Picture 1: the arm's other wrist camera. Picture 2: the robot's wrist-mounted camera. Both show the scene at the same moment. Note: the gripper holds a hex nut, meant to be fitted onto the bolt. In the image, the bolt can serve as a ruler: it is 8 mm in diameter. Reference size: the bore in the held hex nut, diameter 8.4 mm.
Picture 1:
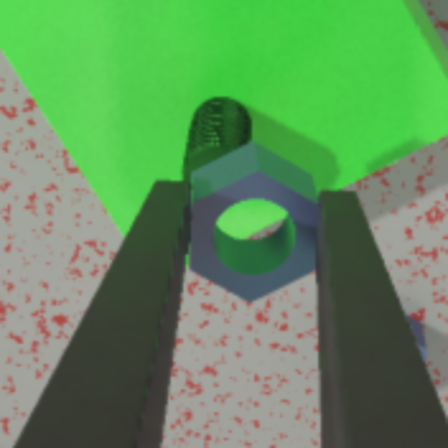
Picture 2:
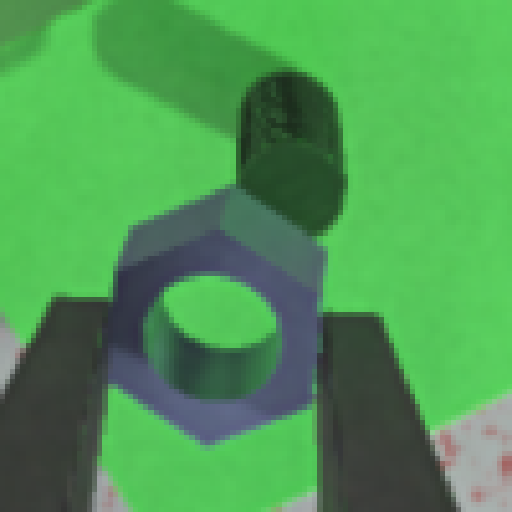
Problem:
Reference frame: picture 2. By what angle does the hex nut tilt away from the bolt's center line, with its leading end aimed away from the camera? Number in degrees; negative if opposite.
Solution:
0
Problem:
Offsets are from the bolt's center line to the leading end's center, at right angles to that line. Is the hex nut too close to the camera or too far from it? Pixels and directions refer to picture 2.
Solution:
Too far
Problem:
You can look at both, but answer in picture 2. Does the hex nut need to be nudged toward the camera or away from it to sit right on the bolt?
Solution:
Toward it
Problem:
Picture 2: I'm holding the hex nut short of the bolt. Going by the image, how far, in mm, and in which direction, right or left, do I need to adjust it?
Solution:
4.3 mm, right
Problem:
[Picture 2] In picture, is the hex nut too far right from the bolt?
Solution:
No
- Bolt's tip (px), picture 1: (214, 176)
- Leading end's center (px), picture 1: (249, 204)
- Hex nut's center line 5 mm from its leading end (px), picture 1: (253, 228)
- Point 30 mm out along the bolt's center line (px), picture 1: (194, 335)
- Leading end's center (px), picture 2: (225, 288)
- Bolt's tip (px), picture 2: (291, 194)
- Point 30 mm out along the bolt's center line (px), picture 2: (298, 430)
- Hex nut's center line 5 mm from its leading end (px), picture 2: (216, 325)
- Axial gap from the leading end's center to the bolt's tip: 10.0 mm
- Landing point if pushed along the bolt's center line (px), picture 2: (228, 221)
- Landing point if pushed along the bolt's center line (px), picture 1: (252, 160)
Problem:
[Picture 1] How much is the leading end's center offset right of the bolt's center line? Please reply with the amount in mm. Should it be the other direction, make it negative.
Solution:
4.1
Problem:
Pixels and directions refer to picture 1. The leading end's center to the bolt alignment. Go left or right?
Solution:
Left
